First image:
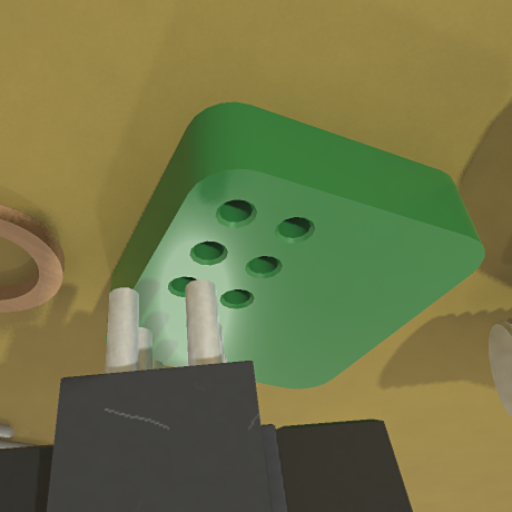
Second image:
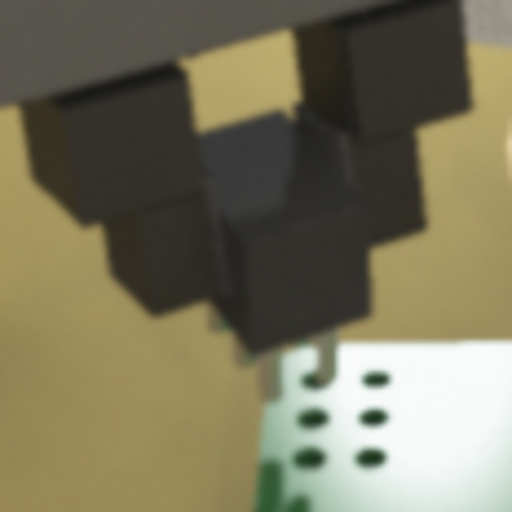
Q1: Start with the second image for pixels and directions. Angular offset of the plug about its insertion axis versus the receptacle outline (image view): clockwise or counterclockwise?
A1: counterclockwise
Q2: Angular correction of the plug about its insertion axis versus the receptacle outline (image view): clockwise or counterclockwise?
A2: clockwise
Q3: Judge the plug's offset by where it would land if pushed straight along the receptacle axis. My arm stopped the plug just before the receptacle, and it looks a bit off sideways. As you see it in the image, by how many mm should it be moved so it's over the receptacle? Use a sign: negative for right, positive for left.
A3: -12.8 mm
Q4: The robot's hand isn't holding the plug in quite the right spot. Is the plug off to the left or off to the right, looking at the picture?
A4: It's off to the left.
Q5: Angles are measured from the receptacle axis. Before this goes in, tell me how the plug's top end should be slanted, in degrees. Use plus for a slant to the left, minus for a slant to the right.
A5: +2°
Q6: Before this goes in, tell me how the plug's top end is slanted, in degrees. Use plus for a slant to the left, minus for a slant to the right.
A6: -2°
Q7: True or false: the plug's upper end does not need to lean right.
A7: true
